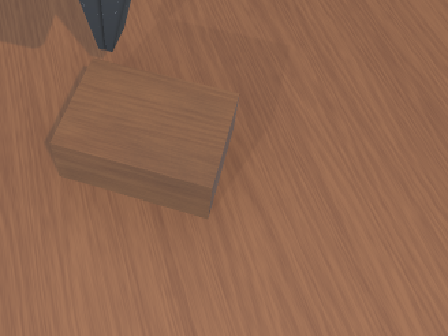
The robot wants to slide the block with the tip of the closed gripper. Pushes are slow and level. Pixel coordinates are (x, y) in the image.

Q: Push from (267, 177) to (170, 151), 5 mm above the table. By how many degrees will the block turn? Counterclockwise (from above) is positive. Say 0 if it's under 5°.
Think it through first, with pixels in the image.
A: In the image, it goes mostly left.
The center of mass is at (147, 135). Projected to the push's height, it's at (148, 146).
The push's line passes through the center of mass.
Pushing left, through the center of mass, slides it with almost no turn.
Answer: 0
